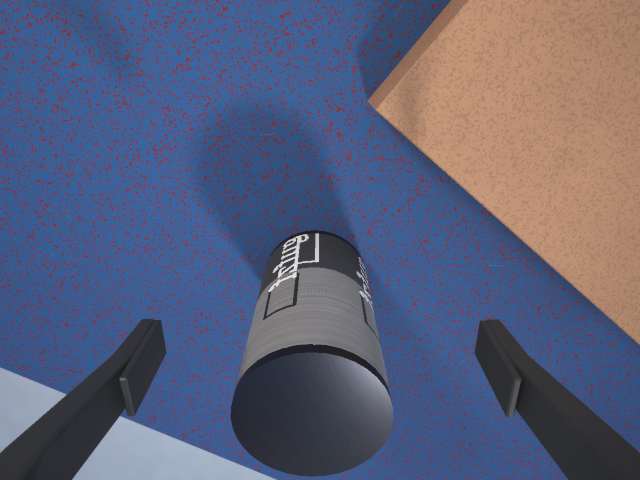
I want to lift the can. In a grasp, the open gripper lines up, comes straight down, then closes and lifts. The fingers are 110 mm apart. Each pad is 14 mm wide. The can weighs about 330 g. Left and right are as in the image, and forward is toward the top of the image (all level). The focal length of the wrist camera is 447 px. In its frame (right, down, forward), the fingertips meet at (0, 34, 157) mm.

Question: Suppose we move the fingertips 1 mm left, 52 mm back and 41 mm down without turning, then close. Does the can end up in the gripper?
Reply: Yes
